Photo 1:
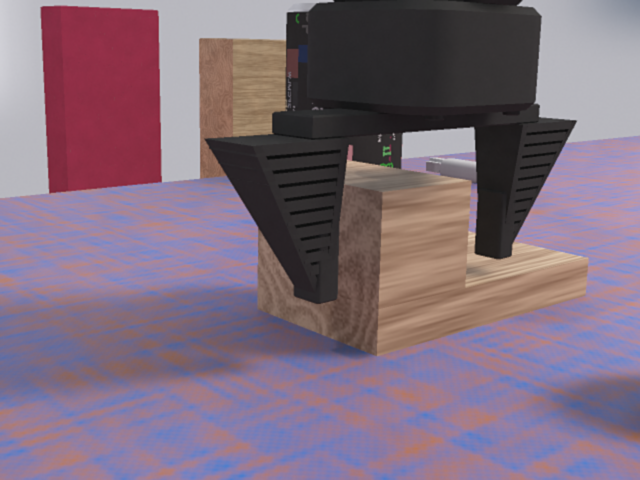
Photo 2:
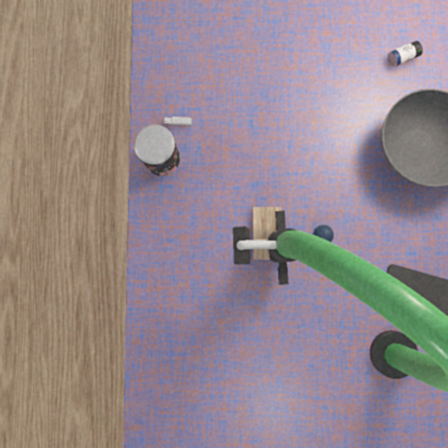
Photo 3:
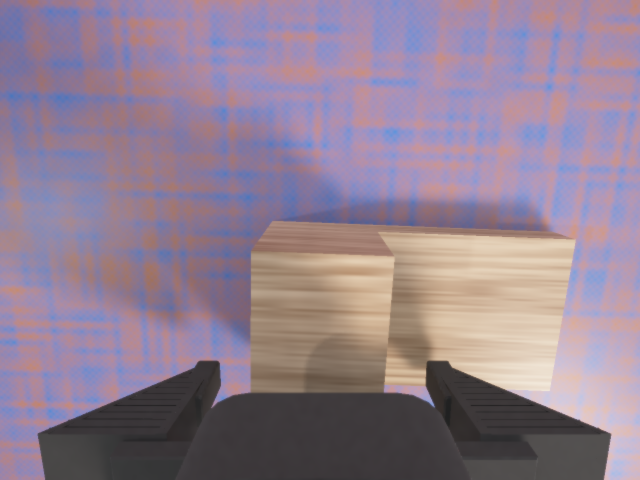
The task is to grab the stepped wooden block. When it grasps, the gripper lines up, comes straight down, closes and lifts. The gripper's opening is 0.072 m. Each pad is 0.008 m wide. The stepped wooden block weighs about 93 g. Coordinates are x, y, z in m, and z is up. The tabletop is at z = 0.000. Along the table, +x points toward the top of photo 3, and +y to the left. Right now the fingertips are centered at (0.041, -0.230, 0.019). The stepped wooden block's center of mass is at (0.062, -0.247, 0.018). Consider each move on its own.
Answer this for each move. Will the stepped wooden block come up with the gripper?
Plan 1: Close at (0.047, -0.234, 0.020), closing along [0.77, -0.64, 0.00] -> No.
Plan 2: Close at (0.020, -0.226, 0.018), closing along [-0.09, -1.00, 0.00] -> No.
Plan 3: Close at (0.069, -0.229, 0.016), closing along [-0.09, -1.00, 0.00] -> Yes.
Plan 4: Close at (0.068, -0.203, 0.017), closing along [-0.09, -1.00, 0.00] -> No.
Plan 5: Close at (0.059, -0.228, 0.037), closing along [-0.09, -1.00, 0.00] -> Yes.
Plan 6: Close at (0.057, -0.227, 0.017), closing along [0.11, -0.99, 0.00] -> Yes.
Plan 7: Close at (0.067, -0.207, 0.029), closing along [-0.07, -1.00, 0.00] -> No.
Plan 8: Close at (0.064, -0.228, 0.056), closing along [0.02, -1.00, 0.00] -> No.
